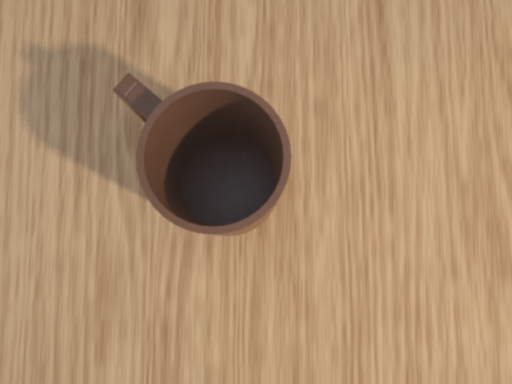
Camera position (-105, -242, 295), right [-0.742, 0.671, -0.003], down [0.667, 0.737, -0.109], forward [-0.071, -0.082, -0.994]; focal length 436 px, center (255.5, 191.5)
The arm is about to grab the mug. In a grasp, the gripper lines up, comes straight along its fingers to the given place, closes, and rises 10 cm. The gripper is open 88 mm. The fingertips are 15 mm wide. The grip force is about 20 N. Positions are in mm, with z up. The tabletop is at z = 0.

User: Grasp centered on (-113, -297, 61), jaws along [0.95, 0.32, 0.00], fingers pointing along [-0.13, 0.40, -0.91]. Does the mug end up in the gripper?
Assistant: Yes.
